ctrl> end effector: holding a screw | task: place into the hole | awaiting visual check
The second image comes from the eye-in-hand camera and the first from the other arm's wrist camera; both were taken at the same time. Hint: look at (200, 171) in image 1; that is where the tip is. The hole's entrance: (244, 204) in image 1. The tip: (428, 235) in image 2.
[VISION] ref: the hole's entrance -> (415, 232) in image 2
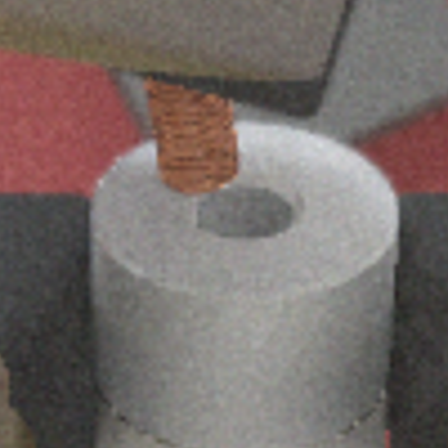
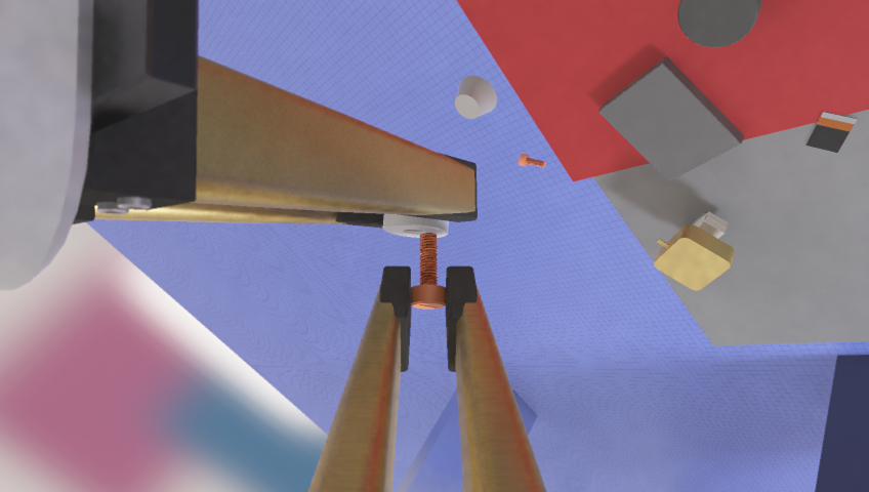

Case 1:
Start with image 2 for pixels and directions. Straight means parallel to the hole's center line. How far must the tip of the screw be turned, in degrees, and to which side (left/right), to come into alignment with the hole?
4 degrees, right

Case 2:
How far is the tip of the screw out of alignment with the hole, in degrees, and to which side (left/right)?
4 degrees, left

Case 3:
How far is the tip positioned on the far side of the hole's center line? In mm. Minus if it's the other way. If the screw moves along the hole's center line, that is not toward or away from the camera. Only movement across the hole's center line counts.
0.5

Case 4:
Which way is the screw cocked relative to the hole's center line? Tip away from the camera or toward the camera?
away
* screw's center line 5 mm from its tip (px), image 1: (191, 114)
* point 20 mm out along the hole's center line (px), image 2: (410, 292)
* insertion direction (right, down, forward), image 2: [0.08, -0.98, 0.16]
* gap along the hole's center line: 0.6 mm
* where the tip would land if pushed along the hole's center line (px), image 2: (428, 233)
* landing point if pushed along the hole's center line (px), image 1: (200, 177)
